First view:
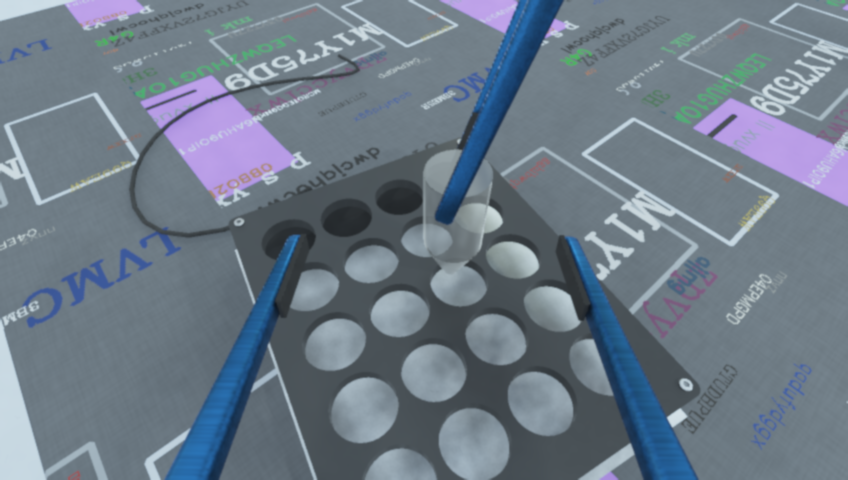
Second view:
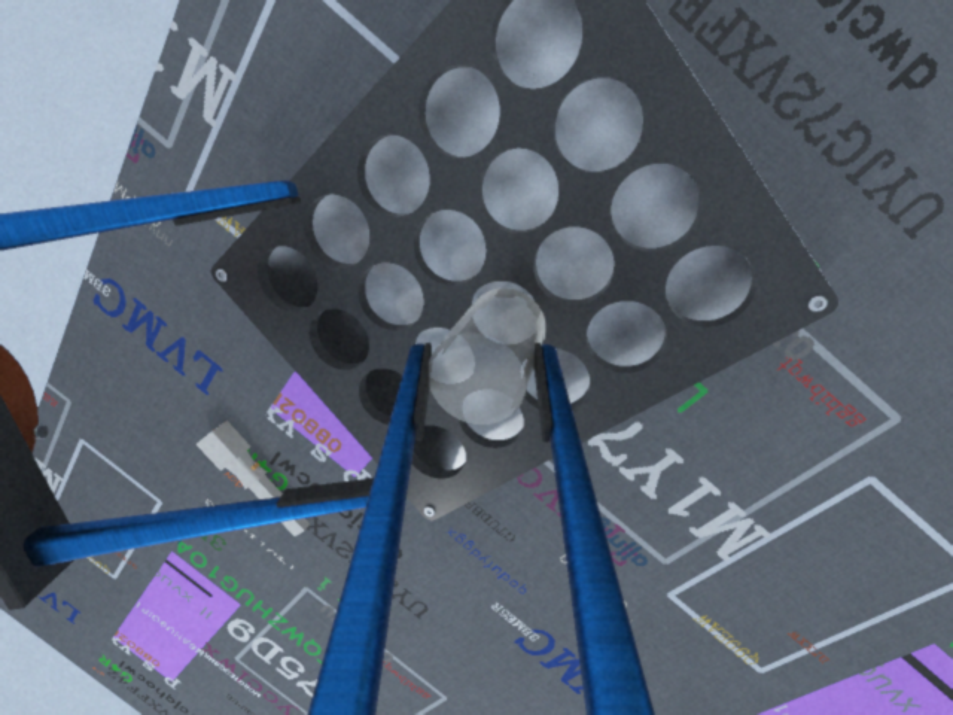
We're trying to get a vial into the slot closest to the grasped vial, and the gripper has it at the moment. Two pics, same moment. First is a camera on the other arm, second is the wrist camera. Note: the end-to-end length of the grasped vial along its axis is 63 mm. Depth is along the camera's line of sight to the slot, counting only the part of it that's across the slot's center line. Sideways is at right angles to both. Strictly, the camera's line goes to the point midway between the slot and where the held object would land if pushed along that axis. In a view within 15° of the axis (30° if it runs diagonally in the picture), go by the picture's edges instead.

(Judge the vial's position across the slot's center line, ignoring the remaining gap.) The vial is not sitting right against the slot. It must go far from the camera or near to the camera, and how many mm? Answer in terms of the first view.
Near to the camera, by 6.1 mm.
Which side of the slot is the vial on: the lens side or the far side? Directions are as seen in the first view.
the far side
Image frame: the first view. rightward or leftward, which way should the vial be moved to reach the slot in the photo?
rightward
